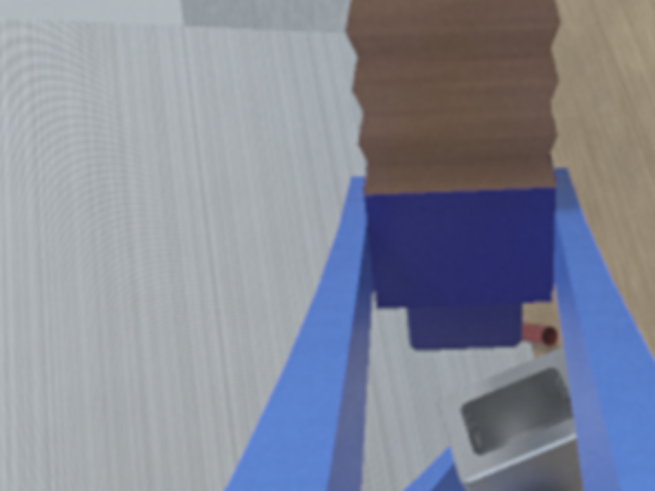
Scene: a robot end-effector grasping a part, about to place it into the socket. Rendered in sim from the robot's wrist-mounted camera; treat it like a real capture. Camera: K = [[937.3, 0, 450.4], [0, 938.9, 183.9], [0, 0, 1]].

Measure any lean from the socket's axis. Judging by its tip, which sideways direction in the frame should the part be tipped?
Right
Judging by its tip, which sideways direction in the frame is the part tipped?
Left
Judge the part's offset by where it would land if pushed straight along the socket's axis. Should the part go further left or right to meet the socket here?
right
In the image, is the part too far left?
Yes
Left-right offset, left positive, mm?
2.0 mm
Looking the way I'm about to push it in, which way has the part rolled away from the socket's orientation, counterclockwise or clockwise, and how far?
Clockwise, 12°.
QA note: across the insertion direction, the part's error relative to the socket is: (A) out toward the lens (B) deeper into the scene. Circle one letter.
B
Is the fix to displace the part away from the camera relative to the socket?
No
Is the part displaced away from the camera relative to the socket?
Yes
